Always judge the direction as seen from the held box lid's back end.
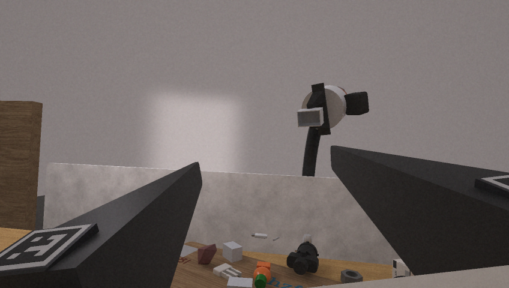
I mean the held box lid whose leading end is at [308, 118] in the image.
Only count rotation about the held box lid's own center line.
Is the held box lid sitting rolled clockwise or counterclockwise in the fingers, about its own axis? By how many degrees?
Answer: 5 degrees counterclockwise
